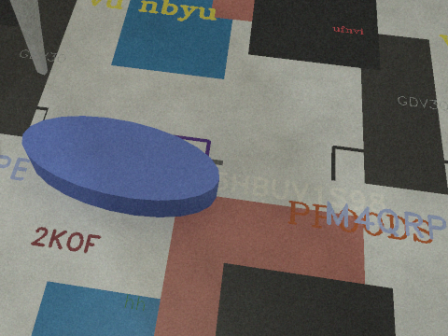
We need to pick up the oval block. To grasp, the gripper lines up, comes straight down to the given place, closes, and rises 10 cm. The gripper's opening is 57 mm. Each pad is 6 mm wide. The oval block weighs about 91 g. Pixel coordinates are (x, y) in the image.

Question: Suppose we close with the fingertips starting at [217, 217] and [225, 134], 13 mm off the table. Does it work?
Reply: No
